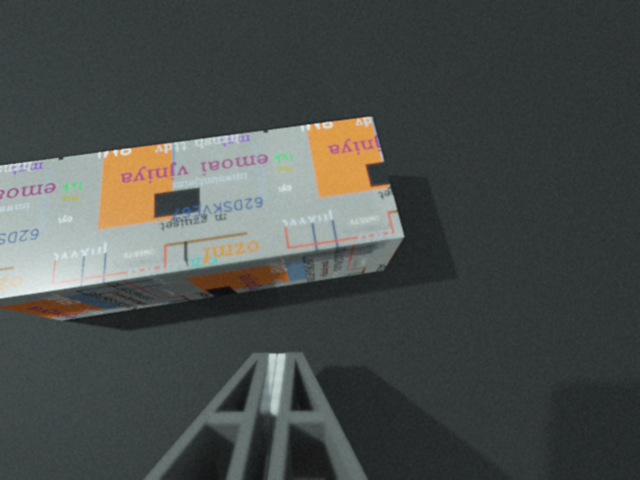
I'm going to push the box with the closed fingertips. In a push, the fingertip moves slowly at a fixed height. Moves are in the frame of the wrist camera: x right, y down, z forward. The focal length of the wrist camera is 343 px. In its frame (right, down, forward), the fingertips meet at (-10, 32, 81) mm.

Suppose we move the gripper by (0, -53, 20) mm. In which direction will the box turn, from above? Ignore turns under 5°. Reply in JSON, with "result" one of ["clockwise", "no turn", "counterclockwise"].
{"result": "counterclockwise"}
